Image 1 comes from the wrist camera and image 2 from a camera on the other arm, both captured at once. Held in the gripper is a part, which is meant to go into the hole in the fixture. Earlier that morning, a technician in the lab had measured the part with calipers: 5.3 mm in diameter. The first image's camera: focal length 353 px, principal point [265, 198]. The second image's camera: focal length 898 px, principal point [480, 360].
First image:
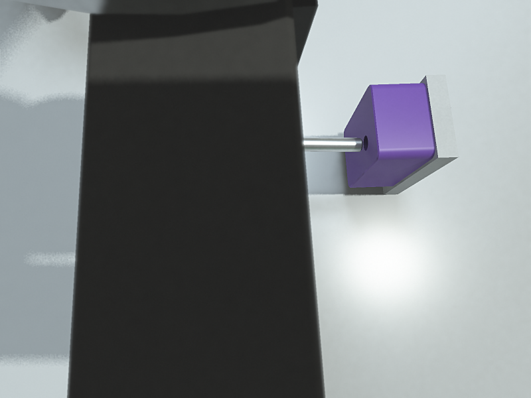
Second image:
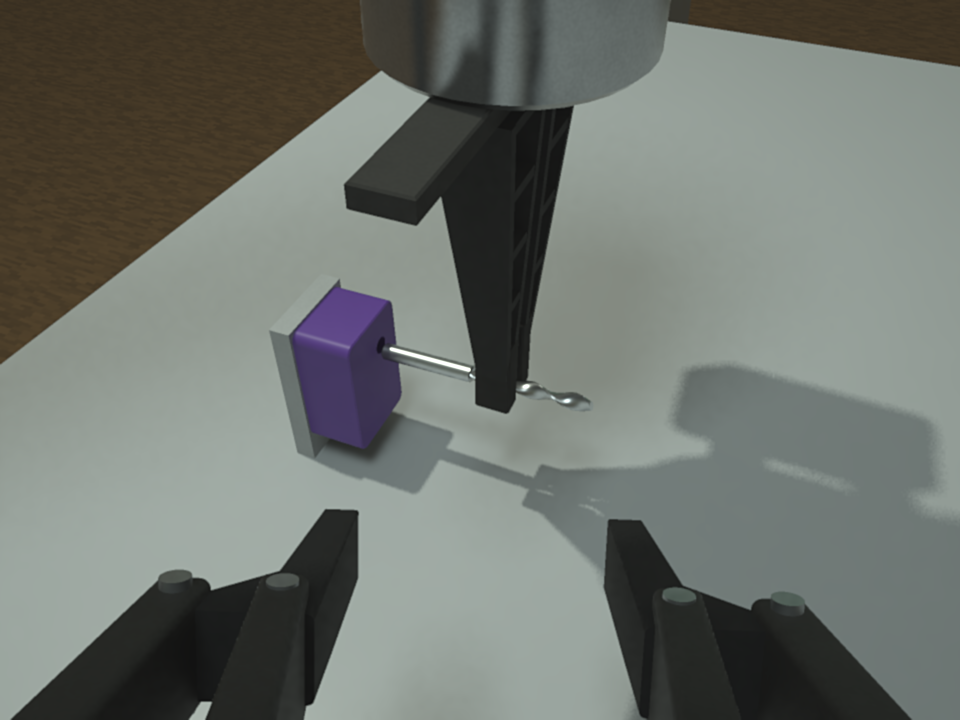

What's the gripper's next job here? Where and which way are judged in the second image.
Swing the part's back end 2.8° farther from the camera, pivoting on its leading end. Shift the part 1.4 mm up in the image and 1.3 mm closer to the camera. Then push it straight in.
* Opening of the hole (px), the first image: [365, 143]
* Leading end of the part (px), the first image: [360, 144]
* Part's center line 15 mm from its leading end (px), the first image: [321, 144]
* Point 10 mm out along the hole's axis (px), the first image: [339, 144]
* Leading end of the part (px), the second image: [384, 350]
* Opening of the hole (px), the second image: [380, 345]
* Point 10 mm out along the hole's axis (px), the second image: [409, 352]
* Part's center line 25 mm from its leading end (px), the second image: [455, 369]
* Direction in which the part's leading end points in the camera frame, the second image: [-0.91, -0.24, 0.35]
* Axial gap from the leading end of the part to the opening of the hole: 1.3 mm
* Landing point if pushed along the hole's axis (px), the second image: [381, 349]
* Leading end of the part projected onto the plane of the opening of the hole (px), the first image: [364, 144]

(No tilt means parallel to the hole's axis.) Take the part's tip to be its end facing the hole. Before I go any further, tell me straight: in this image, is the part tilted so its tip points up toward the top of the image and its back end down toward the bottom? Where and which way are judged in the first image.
No
